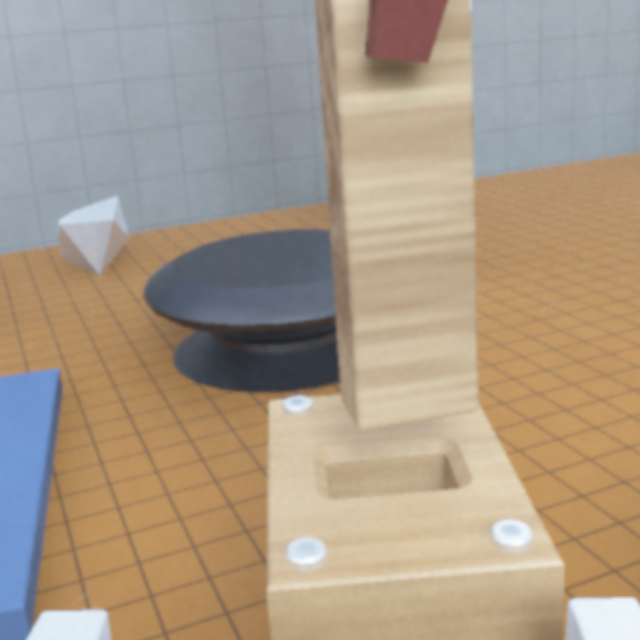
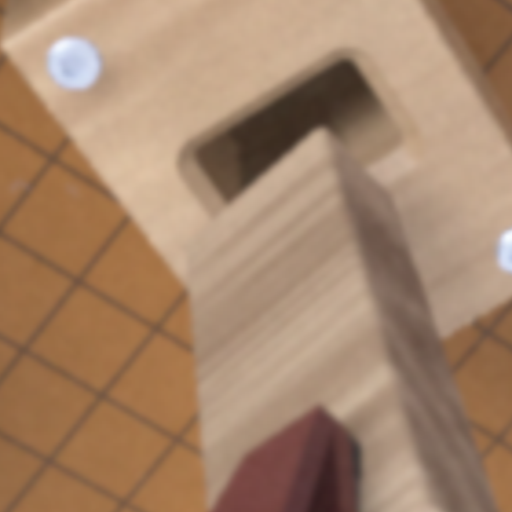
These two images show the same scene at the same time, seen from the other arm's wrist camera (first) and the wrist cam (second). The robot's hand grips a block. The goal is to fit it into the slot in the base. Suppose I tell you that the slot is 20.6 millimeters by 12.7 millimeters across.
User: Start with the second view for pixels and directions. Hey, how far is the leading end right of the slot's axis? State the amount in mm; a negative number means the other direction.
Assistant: -3
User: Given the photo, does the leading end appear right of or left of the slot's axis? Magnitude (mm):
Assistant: left, 3 mm
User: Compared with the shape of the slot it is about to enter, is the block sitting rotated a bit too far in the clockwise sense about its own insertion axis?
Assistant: No
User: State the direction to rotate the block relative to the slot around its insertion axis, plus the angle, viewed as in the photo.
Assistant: clockwise, 10°
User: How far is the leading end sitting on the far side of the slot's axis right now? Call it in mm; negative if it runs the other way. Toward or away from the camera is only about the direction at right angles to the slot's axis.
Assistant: 3
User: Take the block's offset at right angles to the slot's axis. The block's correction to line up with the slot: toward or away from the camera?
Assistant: Toward
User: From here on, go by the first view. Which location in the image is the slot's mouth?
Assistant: [389, 466]
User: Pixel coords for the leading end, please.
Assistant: [408, 405]
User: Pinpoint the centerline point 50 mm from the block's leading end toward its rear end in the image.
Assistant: [394, 89]
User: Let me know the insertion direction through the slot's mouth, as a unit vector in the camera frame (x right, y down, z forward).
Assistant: [0.07, 0.96, 0.28]
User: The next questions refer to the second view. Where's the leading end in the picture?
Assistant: [289, 222]
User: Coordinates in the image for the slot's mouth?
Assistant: [301, 155]
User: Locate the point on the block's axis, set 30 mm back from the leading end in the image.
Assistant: [319, 367]
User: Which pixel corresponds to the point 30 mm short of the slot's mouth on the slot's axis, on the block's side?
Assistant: [332, 282]
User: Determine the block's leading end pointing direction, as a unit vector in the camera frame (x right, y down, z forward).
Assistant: [-0.13, -0.42, 0.90]
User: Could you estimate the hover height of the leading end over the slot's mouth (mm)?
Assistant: 10 mm
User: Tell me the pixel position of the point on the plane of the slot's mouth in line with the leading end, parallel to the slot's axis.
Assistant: [281, 183]
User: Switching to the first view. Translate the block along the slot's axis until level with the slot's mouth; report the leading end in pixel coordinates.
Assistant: [410, 459]
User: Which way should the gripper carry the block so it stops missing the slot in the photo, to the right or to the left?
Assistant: It should carry it to the left.
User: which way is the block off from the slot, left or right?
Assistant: right
